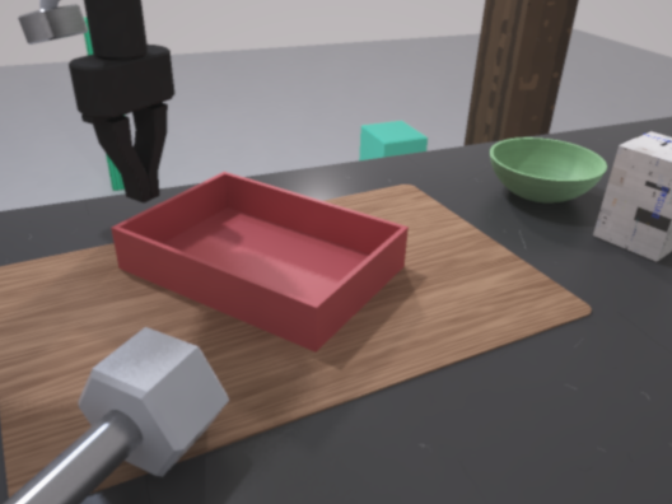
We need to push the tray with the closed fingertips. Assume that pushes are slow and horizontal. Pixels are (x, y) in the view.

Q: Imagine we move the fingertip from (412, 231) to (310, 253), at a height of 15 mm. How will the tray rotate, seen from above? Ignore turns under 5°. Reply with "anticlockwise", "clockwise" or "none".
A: clockwise
